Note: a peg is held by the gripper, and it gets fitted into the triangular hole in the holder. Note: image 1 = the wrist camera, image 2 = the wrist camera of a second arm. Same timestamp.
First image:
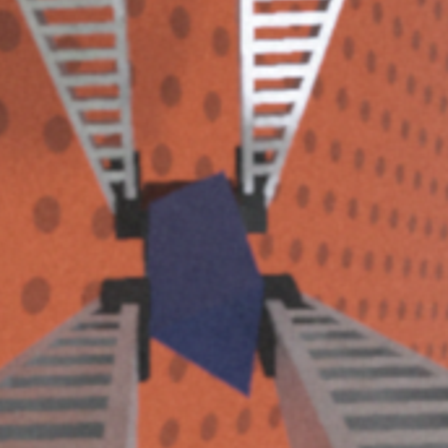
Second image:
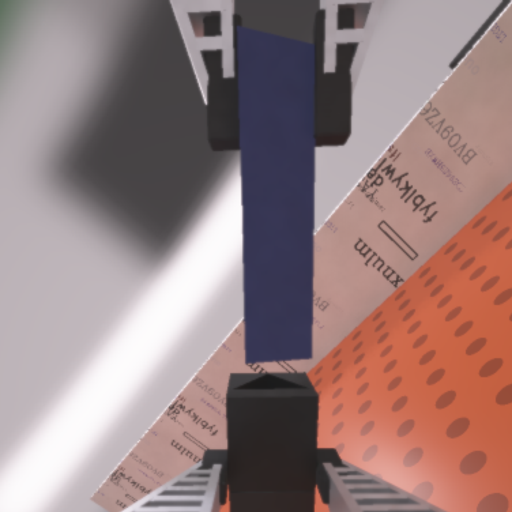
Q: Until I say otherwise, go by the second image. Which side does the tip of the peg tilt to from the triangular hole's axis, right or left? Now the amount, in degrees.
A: Right, 1 degree
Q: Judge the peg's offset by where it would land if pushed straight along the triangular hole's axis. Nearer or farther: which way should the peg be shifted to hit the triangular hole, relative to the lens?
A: Farther
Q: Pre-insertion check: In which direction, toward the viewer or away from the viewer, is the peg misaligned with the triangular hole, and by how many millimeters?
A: Toward the viewer, 19.1 mm
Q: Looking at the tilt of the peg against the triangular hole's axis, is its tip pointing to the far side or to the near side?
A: Near side
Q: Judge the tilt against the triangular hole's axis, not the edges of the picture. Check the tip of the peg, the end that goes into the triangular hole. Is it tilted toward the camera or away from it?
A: Toward the camera
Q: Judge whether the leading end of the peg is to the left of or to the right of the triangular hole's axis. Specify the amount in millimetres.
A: Right, 0.2 mm
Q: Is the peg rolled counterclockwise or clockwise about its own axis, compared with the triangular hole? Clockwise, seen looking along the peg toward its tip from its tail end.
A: Counterclockwise
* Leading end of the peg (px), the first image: (196, 207)
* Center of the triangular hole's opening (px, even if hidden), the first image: (194, 265)
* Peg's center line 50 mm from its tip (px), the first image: (209, 280)
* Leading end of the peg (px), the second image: (270, 359)
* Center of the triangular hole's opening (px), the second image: (269, 383)
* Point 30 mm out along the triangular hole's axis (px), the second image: (269, 292)
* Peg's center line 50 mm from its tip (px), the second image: (268, 168)
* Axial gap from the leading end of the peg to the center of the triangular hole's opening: 12.2 mm
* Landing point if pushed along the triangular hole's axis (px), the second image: (270, 399)
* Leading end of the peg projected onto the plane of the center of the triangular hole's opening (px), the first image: (194, 197)
